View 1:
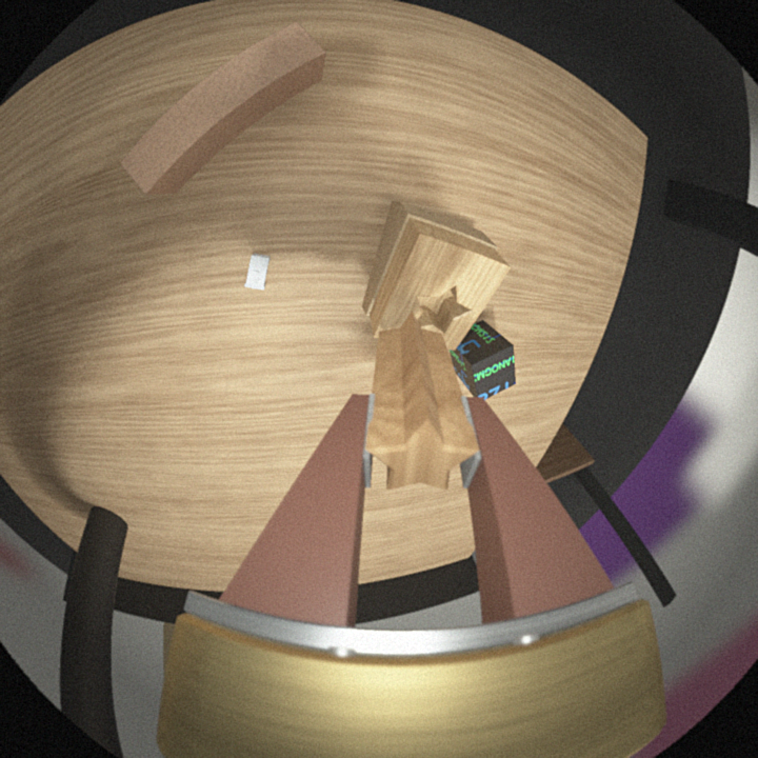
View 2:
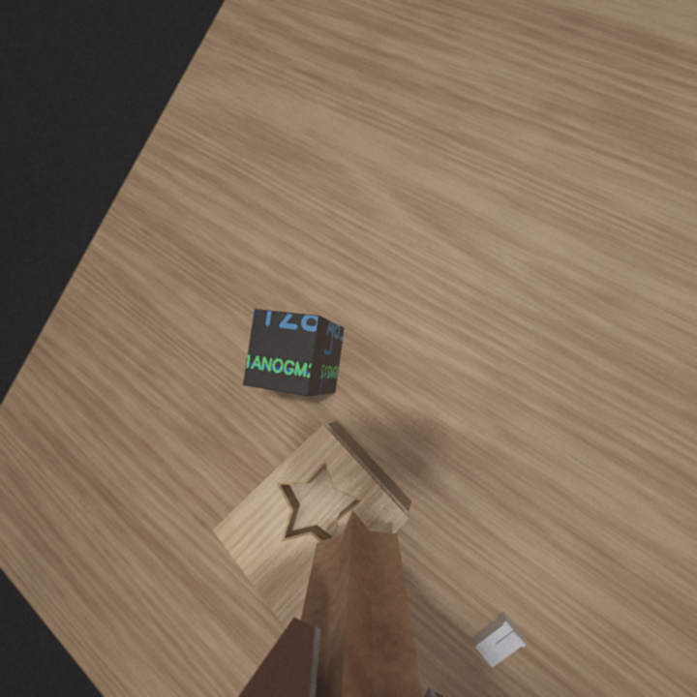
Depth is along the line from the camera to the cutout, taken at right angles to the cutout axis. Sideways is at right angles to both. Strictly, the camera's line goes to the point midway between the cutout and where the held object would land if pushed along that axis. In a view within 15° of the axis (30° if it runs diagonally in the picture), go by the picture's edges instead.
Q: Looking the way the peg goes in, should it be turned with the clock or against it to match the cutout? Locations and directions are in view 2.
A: With it
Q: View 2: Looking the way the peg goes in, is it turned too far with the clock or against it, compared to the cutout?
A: Against it
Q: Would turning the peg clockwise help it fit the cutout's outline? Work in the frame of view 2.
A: Yes.
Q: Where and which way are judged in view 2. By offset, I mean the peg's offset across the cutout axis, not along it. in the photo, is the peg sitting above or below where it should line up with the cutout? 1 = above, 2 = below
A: 2
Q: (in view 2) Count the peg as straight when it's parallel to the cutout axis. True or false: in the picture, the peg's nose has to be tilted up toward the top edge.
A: False
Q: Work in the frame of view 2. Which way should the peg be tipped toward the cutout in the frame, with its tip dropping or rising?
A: dropping
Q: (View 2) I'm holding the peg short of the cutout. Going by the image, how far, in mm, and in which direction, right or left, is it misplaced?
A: 21 mm, right
